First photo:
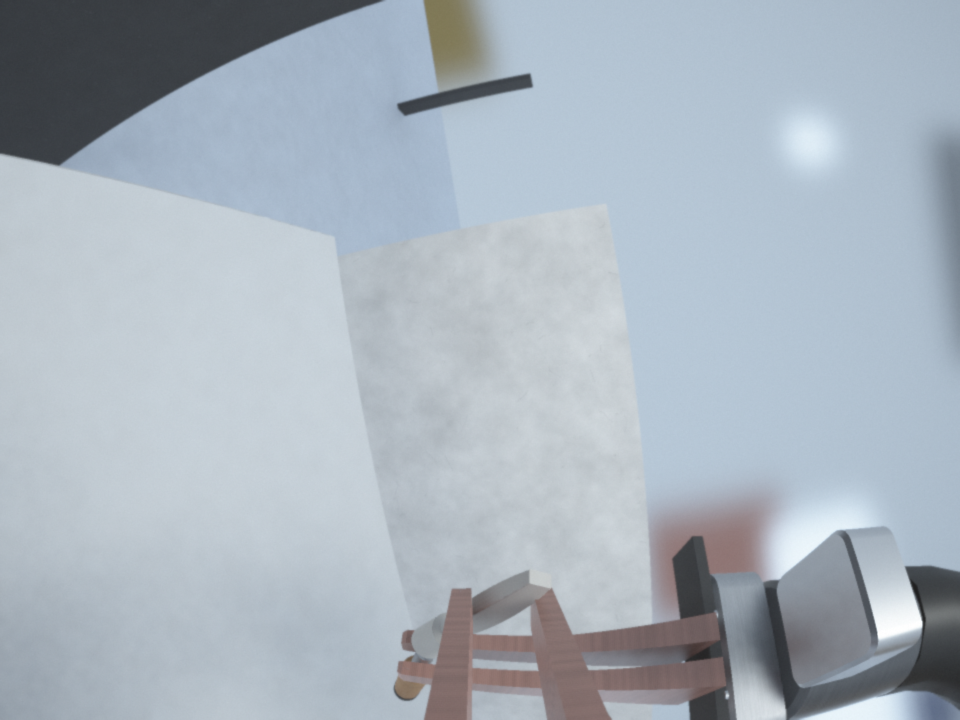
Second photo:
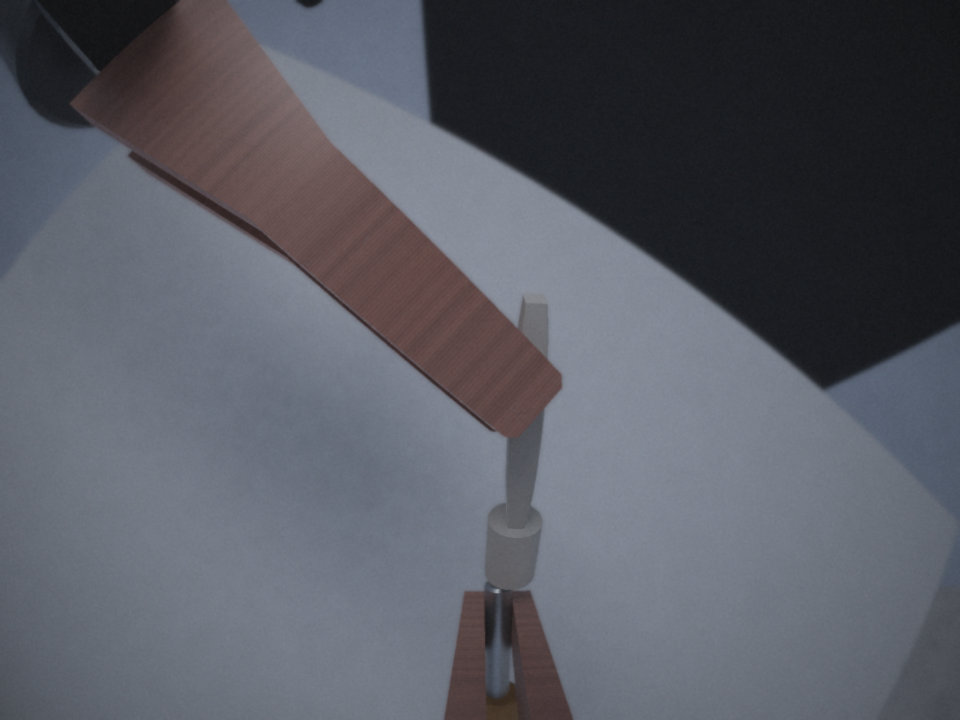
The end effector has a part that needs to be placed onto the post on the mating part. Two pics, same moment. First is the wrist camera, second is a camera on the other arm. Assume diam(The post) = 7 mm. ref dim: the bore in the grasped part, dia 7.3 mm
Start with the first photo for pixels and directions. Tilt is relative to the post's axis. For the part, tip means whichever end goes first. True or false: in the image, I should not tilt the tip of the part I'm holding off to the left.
True
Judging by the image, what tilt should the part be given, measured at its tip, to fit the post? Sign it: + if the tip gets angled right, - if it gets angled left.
17°
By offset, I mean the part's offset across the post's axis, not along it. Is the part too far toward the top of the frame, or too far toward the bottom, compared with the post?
Too far toward the top
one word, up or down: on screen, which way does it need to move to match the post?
down
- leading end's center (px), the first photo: (427, 642)
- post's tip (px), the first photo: (427, 650)
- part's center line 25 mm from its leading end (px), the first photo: (460, 624)
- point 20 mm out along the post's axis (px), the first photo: (434, 637)
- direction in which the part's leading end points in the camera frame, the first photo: [-0.47, 0.65, 0.59]
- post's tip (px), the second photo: (498, 582)
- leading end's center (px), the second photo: (509, 572)
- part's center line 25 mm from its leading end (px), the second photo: (518, 492)
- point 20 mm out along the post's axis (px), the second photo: (500, 509)
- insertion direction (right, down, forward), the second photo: [0.00, 0.99, 0.12]
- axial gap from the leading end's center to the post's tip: 3 mm
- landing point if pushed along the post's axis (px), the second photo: (509, 582)
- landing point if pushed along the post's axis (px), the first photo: (426, 643)
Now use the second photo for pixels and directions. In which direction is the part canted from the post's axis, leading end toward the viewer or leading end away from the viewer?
away
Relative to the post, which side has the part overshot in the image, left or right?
Right
